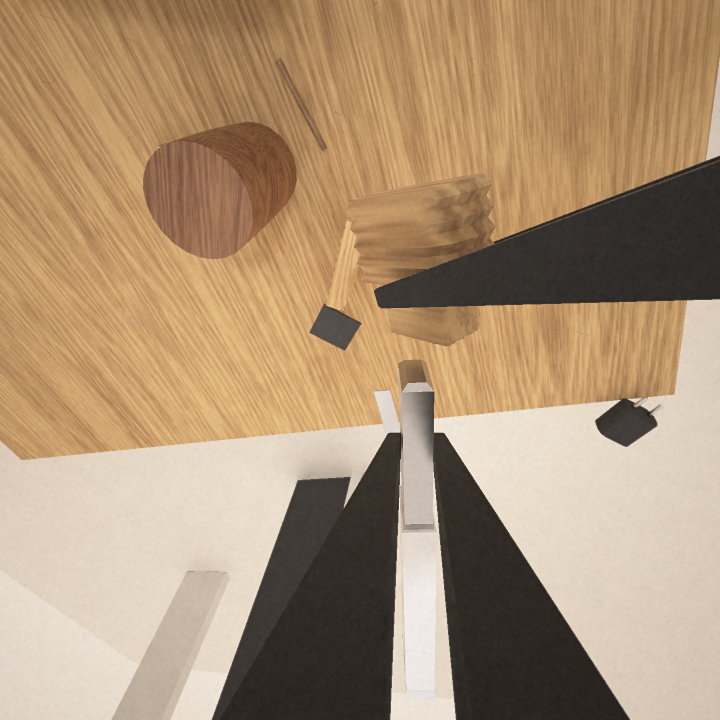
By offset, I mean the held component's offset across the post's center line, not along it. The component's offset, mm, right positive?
5.6 mm

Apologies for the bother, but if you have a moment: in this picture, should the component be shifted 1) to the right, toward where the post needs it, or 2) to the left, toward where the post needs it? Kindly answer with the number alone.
2

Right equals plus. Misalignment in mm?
5.6 mm

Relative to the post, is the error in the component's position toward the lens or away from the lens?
Away from the lens

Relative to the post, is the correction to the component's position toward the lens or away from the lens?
Toward the lens

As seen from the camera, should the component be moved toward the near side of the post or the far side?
near

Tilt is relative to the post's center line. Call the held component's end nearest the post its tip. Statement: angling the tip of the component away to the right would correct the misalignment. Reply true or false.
false

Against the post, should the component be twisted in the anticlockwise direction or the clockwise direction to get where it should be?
clockwise

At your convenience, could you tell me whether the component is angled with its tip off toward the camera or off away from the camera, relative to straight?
Away

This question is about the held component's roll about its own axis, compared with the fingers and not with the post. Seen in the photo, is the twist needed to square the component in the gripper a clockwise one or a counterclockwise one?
It's a counterclockwise twist.
